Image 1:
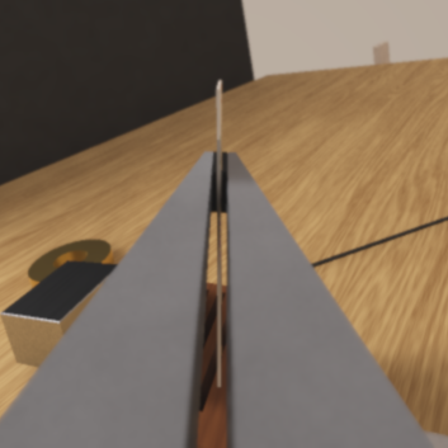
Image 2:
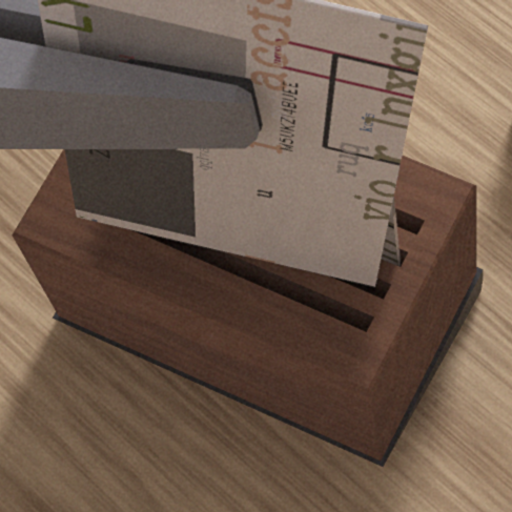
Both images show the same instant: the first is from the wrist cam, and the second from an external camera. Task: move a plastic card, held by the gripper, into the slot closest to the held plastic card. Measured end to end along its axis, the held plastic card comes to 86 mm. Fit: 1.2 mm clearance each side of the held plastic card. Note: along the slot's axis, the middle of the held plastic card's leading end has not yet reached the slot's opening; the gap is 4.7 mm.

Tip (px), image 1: (220,332)
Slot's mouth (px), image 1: (221,343)
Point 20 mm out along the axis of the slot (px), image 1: (222,295)
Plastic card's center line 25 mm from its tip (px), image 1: (219,265)
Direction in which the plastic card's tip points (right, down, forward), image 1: [0.00, 0.98, 0.18]
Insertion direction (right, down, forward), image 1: [-0.02, 0.95, 0.31]
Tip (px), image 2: (226,249)
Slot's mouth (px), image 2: (229,263)
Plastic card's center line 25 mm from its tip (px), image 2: (226,187)
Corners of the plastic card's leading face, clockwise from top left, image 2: (85,214), (368,280), (367,285), (84,219)
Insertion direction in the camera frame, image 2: [0.05, 0.34, 0.94]
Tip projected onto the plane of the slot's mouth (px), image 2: (230,260)
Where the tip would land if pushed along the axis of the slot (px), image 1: (219,343)

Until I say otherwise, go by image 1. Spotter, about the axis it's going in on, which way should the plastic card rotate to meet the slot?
Clockwise

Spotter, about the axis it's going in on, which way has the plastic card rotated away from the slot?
Counterclockwise

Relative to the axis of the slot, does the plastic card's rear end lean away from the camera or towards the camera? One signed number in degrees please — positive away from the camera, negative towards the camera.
8

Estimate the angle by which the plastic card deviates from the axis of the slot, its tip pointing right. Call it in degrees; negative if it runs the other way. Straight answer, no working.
1

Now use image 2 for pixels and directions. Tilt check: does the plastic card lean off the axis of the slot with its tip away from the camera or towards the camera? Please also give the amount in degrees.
3 degrees away

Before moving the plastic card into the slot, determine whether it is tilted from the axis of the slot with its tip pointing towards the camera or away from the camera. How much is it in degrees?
3 degrees away
